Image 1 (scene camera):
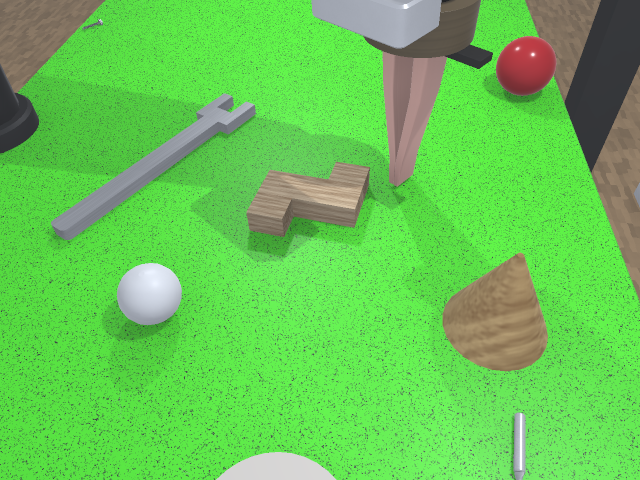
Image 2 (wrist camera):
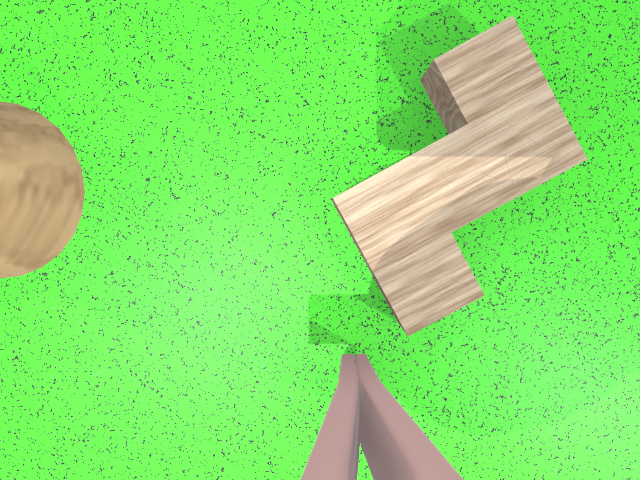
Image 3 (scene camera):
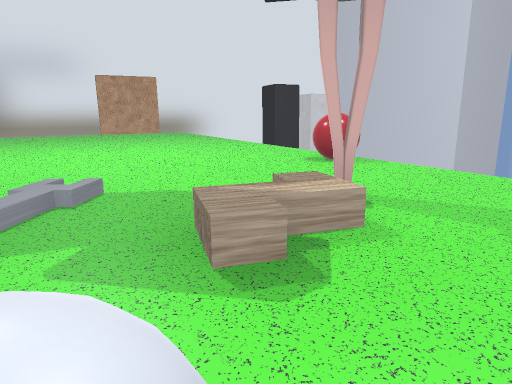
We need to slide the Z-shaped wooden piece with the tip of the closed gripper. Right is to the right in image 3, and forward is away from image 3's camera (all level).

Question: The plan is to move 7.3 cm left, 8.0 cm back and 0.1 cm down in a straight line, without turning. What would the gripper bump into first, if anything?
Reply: The Z-shaped wooden piece
